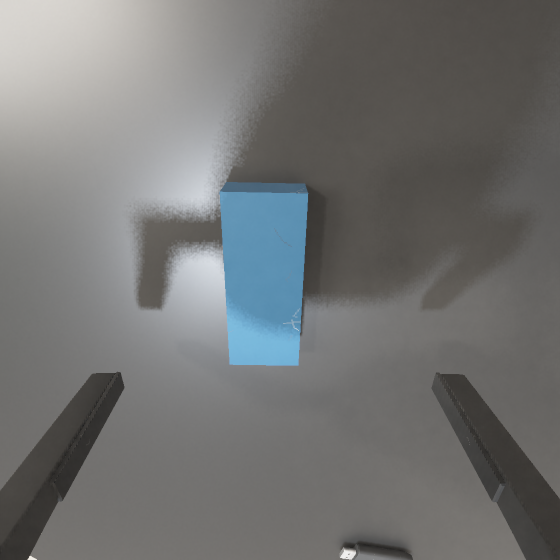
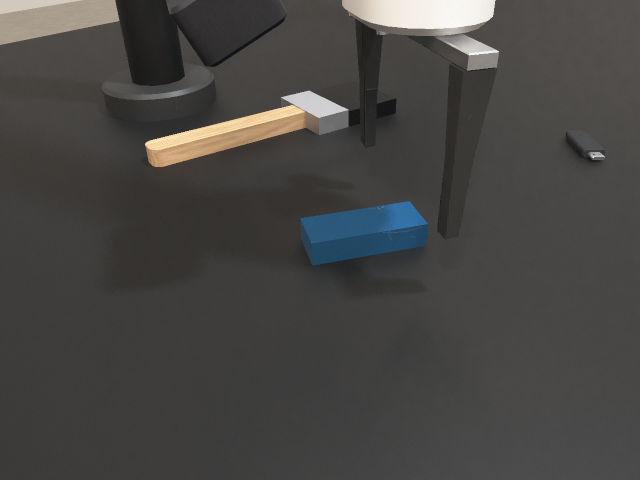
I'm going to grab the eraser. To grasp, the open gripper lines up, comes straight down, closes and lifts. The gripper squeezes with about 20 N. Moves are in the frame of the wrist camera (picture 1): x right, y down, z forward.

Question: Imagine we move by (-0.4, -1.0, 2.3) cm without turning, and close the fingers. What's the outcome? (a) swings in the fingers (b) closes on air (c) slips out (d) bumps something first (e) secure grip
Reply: e
